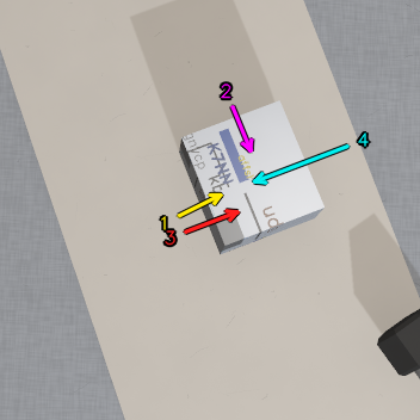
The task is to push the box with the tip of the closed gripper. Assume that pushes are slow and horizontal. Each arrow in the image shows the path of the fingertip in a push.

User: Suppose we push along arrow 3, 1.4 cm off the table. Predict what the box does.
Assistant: It slides, and turns counterclockwise by about 15° (seen from above).
